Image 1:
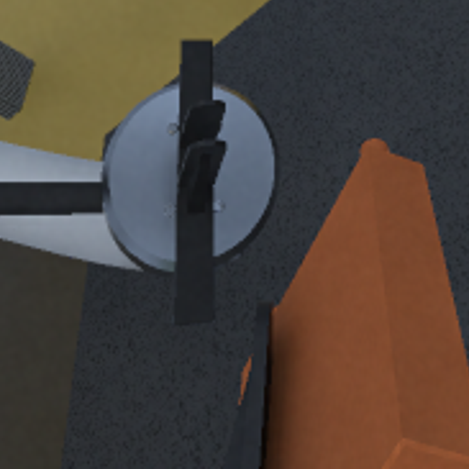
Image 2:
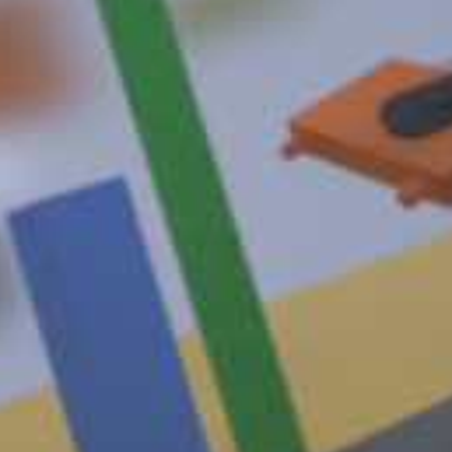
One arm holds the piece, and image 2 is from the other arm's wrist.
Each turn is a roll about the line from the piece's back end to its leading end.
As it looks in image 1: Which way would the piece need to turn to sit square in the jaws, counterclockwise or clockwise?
counterclockwise
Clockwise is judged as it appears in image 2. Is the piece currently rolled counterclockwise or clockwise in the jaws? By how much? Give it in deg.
counterclockwise, 24°
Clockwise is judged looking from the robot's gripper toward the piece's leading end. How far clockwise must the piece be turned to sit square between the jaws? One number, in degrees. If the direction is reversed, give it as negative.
-24
